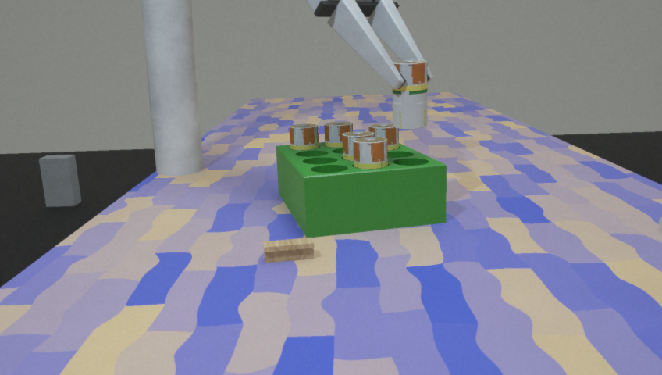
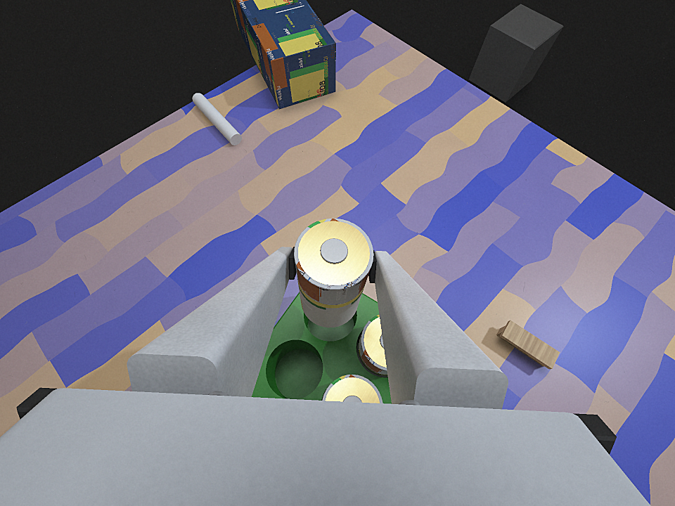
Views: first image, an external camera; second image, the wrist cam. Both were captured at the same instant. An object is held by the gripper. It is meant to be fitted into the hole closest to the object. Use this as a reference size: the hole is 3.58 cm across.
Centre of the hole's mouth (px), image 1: (410, 161)
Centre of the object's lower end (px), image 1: (410, 125)
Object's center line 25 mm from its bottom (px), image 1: (409, 100)
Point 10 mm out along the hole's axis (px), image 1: (410, 151)
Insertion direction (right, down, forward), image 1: [0.04, 0.97, 0.24]
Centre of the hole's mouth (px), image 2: (330, 314)
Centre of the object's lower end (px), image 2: (329, 299)
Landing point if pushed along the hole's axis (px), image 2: (330, 315)
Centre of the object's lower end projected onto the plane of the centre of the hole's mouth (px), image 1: (410, 161)
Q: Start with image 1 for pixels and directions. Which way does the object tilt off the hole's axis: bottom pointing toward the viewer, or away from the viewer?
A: Away
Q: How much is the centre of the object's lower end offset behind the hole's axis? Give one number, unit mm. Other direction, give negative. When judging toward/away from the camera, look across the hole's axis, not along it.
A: 0
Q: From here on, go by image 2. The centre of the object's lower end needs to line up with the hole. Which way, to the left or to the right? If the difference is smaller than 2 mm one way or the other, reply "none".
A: none
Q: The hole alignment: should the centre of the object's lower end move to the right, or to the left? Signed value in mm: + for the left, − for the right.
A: 0
